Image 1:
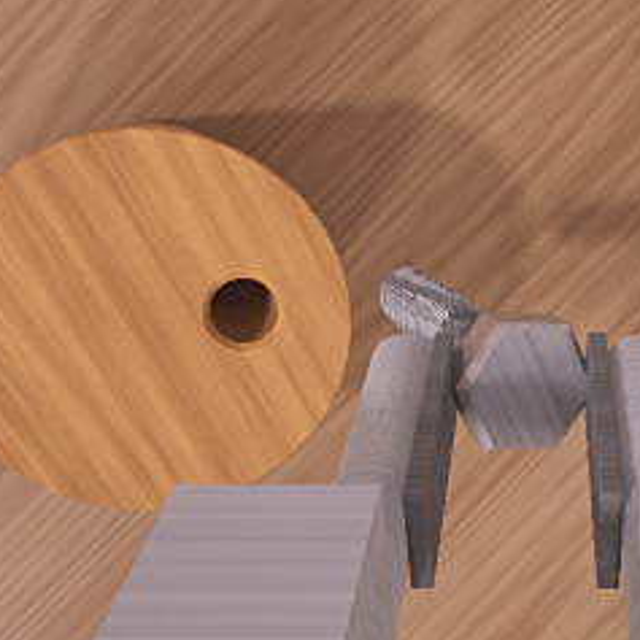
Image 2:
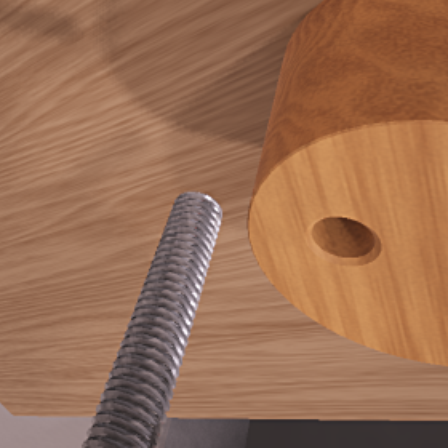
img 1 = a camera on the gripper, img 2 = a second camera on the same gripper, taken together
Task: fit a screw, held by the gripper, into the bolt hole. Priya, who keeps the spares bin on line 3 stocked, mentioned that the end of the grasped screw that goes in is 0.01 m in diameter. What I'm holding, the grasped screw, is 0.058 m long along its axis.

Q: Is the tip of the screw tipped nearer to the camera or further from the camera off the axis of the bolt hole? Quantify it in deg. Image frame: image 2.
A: 1° further
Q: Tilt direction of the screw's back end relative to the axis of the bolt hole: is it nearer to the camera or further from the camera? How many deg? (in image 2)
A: 1° nearer
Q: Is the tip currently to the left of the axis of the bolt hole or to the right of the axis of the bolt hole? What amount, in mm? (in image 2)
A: 26.7 mm left
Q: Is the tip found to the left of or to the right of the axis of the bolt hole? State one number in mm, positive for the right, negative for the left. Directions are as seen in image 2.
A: -26.7
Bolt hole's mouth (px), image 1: x=244, y=312
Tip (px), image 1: x=407, y=294
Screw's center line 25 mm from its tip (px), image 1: x=449, y=327
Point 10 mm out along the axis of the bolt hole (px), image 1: x=250, y=324
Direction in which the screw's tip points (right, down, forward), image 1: [-0.38, -0.26, 0.89]
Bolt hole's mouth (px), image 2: x=342, y=242
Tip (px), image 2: x=198, y=208
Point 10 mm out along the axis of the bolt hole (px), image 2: x=339, y=287
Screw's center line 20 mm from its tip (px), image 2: x=171, y=291
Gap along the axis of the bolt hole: 1.1 mm
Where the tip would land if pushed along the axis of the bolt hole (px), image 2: x=200, y=204
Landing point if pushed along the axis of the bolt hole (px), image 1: x=405, y=293
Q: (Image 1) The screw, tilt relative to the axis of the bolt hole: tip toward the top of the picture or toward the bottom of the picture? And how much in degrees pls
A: 1° up
